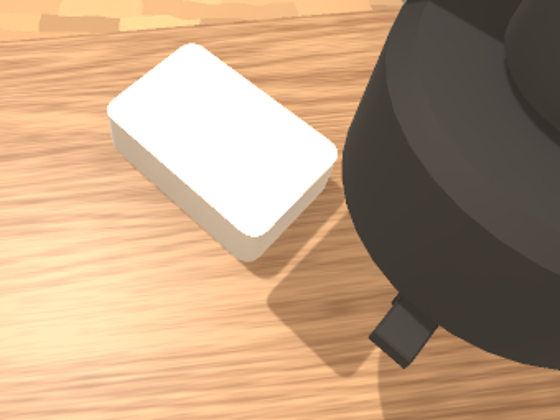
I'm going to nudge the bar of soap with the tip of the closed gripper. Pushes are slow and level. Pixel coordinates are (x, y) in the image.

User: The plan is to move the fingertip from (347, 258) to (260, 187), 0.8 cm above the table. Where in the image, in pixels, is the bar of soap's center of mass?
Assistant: (218, 145)

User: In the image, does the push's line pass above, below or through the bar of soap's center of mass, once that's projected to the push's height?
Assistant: Through it

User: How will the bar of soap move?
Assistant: It slides along with almost no turn.
